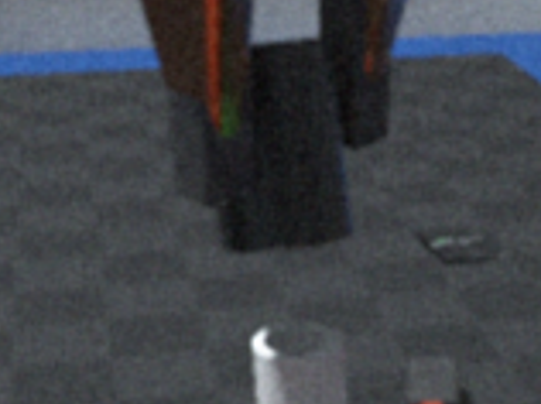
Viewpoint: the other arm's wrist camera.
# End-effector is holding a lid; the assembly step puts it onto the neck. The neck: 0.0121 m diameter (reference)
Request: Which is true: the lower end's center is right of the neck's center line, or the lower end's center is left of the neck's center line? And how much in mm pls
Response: Left, 0.7 mm
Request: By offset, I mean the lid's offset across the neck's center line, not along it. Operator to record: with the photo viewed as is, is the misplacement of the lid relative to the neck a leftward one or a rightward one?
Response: Leftward
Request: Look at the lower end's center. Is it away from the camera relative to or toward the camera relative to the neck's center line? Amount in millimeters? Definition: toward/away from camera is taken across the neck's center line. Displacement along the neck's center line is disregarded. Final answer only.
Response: Away, 1.7 mm
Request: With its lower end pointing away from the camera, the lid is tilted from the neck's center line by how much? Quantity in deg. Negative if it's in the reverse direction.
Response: -13
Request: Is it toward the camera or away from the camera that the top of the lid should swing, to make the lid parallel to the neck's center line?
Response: Toward
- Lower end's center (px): (287, 241)
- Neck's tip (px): (298, 339)
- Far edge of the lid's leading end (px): (289, 233)
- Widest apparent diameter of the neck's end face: 90 px
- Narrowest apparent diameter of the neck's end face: 38 px
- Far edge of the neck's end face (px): (297, 321)
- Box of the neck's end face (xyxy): [253, 321, 343, 359]
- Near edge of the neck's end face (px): (299, 359)
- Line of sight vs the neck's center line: 65°
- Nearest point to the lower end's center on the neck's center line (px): (293, 246)
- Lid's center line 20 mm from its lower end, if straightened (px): (278, 81)
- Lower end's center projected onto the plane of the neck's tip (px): (293, 334)
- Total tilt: 14°
